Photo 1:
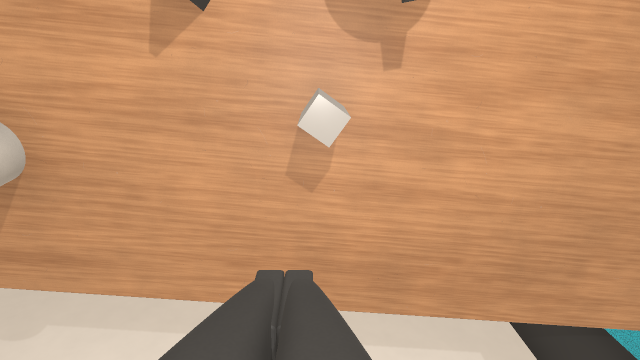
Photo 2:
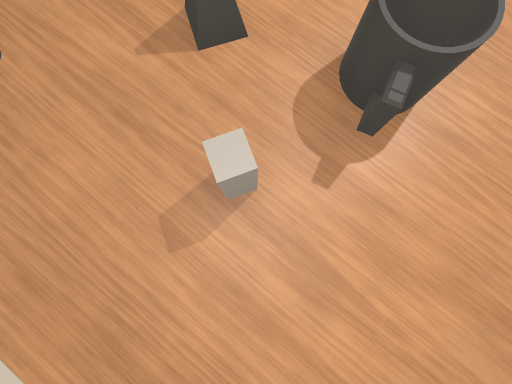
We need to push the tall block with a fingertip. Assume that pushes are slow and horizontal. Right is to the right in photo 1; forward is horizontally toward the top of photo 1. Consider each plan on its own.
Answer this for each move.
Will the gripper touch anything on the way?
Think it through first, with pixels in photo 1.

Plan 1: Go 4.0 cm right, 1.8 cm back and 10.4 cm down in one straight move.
Path of the gripper's tip: (285, 287) to (362, 208)
Height above the table: 17.5 cm to 7.1 cm
Nothing is in the way.
Answer: No.

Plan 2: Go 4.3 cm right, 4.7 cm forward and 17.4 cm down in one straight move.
Path of the gripper's tip: (285, 287) to (357, 96)
Height above the table: 17.5 cm to 0.1 cm
After 12.3 cm, a finger hits the tall block at (331, 140).
Answer: Yes.
